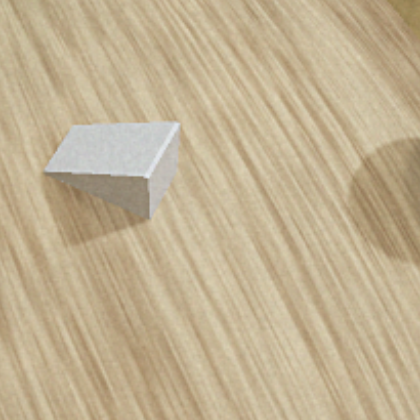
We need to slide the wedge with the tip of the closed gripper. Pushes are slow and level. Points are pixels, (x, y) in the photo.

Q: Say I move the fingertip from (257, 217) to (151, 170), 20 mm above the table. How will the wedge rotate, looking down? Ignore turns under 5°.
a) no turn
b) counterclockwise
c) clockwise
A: a
